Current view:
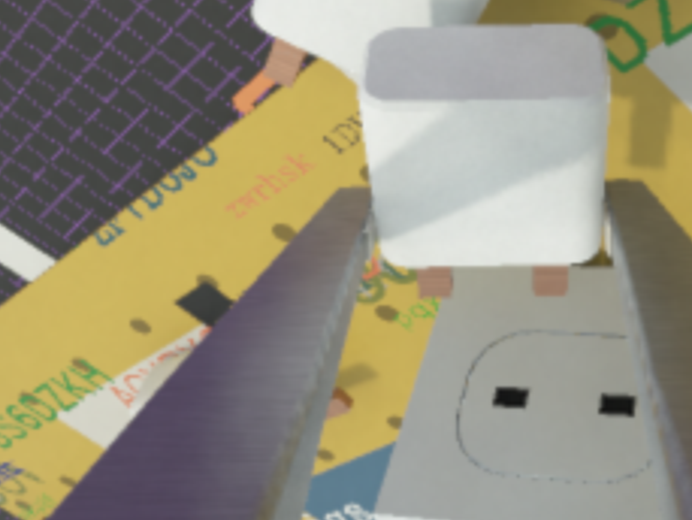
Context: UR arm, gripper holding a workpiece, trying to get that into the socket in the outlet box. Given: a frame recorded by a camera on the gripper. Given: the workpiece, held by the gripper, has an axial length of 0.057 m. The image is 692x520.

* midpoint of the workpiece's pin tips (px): [493, 290]
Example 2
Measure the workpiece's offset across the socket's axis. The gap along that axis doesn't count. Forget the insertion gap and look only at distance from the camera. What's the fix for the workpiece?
Move it toward the camera.
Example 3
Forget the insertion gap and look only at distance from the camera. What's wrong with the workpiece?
Too far from the camera.
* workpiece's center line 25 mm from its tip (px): [489, 200]
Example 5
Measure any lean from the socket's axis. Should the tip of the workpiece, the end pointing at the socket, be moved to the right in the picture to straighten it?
Yes
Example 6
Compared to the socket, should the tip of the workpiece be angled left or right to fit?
Right.
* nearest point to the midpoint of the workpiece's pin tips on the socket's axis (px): [544, 311]
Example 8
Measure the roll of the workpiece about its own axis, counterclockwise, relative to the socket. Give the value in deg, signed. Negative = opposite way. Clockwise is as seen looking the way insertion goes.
12
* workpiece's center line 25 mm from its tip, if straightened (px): [469, 196]
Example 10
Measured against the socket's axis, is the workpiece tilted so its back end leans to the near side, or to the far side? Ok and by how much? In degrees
5° to the near side
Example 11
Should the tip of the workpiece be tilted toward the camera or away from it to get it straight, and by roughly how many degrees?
Toward the camera, 5°
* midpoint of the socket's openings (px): [563, 401]
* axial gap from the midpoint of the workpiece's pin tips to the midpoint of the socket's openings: 27.5 mm
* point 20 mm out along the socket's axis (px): [549, 337]
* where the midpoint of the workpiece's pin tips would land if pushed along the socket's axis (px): [515, 378]
